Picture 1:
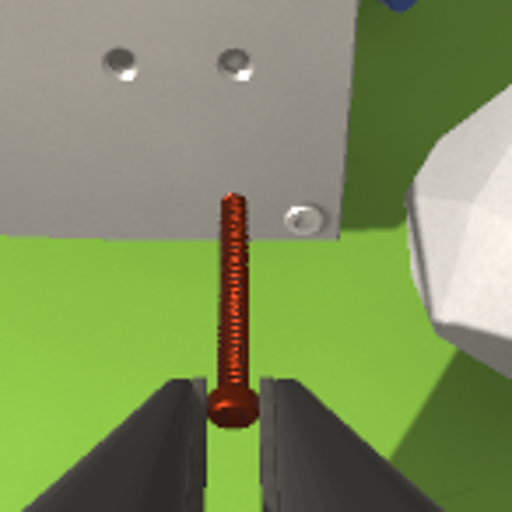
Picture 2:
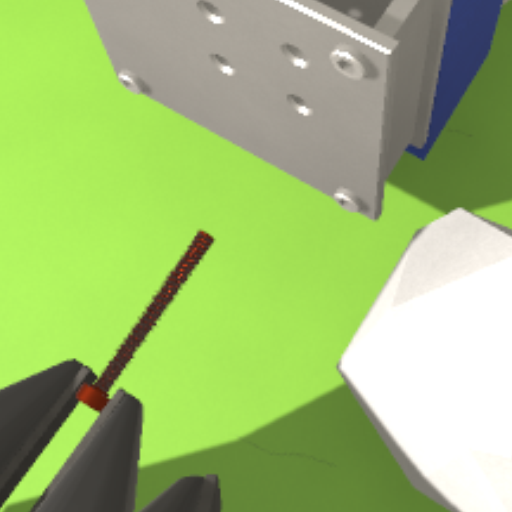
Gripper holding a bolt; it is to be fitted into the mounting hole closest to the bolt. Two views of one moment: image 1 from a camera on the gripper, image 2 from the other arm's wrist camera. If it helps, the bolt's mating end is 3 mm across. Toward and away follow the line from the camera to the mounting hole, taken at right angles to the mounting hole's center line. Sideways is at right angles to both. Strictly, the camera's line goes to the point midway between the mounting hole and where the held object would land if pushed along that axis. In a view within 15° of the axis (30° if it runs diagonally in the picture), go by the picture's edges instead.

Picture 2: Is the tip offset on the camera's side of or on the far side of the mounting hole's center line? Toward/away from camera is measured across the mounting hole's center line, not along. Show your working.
Picture 2: tip at [207, 234], mounting hole at [299, 104]
Picture 1: tip at [234, 202], mounting hole at [235, 64]
Let g be the gap along the axis, d the offset away from picture 2's camera, and s the offset to the right in picture 2
s ≈ 0.2 mm
In picture 2 it looks 23.1 mm out along the axis: 0.92 g + 0.39 d = 23.1
In picture 1 it looks 14.7 mm out along the axis: 0.55 g + 0.79 d + 0.26 s = 14.7
Solving: g = 24.5 mm, d = 1.5 mm
Final answer: Far side
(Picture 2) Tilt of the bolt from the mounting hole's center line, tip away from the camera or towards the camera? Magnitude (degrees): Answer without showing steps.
Towards, 4°
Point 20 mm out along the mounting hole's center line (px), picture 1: [236, 165]
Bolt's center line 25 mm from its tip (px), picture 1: [233, 399]
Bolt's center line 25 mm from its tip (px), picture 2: [98, 392]
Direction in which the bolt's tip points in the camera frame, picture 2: [0.49, -0.77, 0.42]
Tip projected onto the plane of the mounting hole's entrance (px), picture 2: [298, 108]
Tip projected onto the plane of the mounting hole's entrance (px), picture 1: [234, 73]
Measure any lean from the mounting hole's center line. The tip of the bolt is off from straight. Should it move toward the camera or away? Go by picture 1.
away
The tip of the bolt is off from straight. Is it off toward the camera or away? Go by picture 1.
toward
